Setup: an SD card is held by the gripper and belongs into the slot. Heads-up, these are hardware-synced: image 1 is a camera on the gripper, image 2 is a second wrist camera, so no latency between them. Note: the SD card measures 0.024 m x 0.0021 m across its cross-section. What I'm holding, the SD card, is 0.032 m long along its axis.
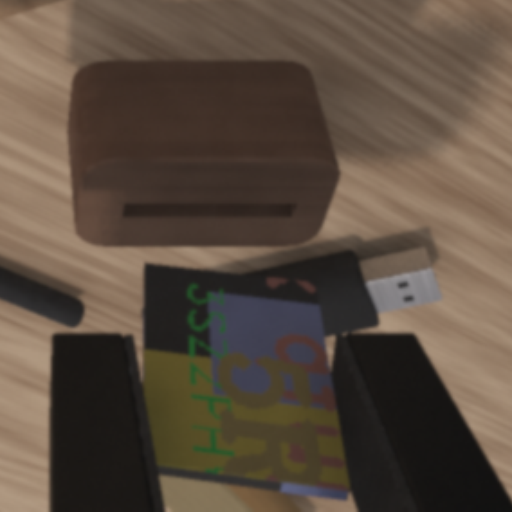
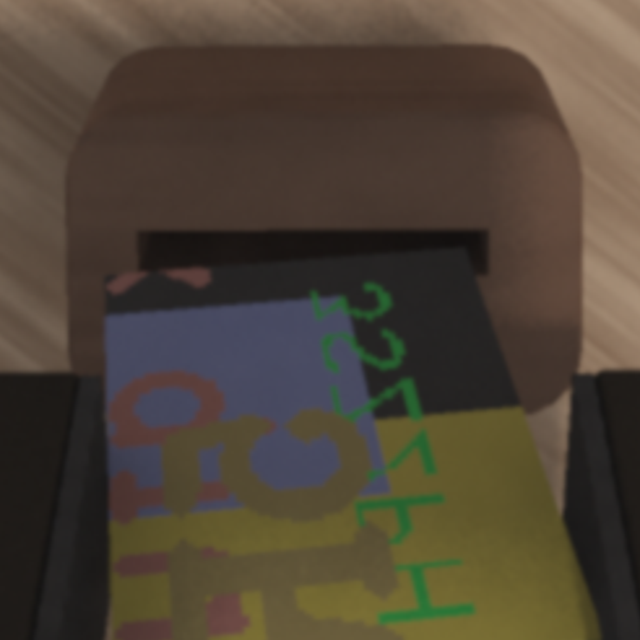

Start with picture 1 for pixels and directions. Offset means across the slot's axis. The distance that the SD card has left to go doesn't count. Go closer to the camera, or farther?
Closer.
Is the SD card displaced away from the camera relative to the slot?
Yes
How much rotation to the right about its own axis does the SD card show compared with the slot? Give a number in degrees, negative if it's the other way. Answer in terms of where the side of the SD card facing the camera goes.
0
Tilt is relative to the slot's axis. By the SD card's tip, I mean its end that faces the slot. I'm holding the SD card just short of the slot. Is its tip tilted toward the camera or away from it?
Away from the camera.
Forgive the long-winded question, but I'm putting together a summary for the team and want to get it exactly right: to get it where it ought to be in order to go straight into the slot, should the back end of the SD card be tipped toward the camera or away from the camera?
Away
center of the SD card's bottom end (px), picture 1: (228, 276)
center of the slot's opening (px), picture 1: (208, 210)
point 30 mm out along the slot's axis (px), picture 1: (246, 416)
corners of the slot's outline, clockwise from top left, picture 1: (124, 204), (296, 204), (292, 217), (122, 217)
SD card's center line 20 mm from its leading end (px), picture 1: (237, 395)
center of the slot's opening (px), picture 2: (313, 253)
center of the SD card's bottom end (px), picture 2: (286, 272)
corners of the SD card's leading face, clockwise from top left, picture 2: (104, 273), (464, 245), (463, 271), (105, 300)
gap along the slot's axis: 9 mm
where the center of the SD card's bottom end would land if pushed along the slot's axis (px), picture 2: (290, 220)
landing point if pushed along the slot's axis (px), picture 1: (217, 219)
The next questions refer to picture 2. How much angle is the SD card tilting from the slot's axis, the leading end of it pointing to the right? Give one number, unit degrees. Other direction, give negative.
-9
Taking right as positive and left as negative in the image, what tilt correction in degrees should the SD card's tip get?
9°
